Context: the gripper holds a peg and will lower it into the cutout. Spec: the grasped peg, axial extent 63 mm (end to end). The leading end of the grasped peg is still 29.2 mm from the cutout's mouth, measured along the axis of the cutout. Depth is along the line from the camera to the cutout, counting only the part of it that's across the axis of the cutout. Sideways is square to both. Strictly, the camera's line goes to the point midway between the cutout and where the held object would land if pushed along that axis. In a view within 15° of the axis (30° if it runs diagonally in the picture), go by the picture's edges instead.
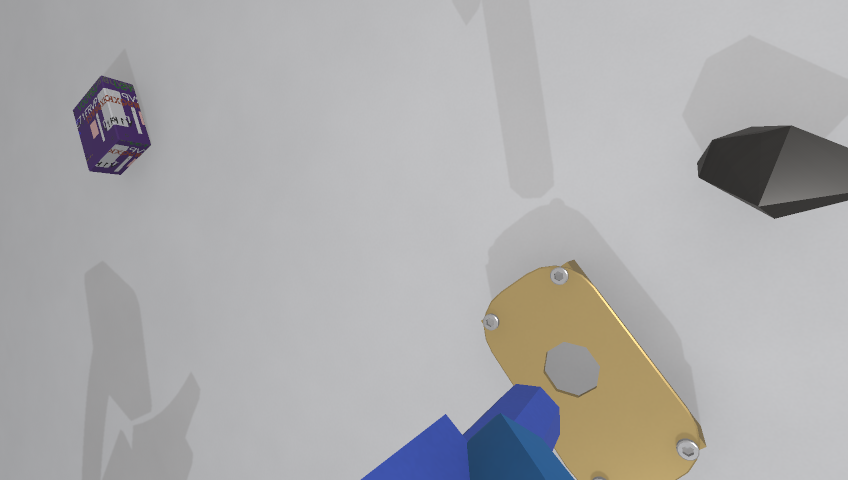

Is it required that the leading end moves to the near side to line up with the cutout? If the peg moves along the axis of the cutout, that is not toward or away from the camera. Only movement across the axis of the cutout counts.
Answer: Yes

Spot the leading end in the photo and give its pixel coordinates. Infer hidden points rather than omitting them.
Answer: (528, 416)

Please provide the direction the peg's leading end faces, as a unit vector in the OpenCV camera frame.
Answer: [0.44, 0.06, 0.90]

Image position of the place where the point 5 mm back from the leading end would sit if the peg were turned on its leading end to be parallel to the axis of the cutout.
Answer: (522, 425)

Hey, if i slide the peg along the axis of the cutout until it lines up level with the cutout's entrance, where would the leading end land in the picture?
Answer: (555, 375)

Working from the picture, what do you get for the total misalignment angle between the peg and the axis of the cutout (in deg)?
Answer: 4.5°
